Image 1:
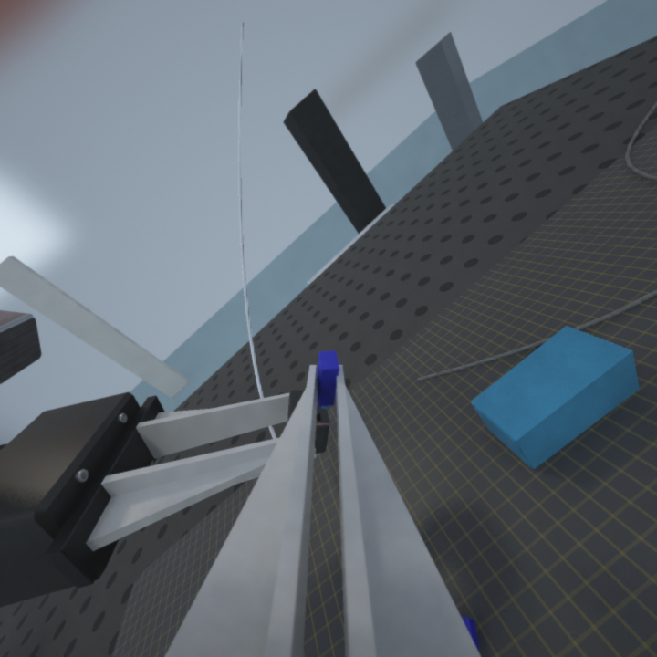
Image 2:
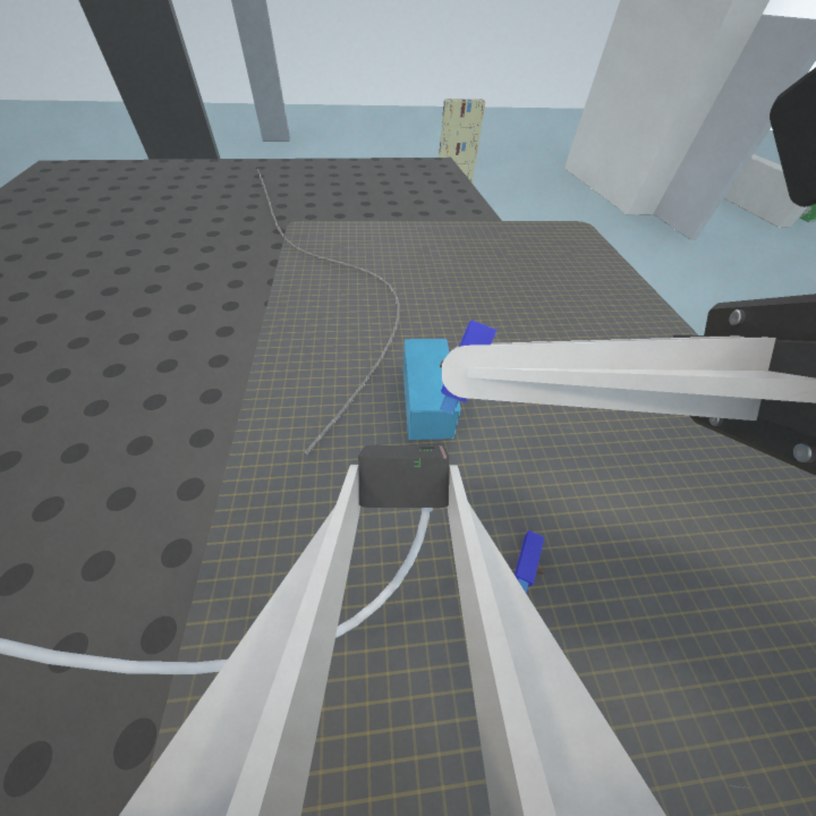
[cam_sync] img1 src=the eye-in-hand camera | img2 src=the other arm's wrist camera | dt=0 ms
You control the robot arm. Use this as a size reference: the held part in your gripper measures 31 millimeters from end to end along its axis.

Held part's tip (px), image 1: (324, 404)
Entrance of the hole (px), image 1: (318, 417)
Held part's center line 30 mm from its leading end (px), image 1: (329, 360)
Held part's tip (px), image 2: (446, 411)
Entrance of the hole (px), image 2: (427, 448)
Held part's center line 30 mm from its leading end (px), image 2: (482, 327)
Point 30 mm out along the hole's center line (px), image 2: (428, 359)
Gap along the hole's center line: 0.0124 m
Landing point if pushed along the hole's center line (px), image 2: (446, 448)
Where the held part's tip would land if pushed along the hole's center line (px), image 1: (321, 426)
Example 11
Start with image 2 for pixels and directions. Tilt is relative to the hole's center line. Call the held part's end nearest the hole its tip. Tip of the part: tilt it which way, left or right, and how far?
21.3° to the right
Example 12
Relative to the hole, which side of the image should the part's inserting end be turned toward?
Right
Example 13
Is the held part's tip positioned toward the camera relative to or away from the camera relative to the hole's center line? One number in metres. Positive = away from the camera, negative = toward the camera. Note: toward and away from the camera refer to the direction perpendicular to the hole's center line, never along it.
0.0007
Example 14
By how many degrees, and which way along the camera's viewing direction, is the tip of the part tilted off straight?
4.1° away from the camera
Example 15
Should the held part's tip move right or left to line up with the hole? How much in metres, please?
Left, 0.0062 m
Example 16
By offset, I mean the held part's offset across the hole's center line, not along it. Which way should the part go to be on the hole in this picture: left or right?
left
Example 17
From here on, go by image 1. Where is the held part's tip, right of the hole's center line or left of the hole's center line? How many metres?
Right, 0.0016 m
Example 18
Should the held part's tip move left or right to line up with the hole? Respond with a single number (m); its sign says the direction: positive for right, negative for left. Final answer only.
-0.0016
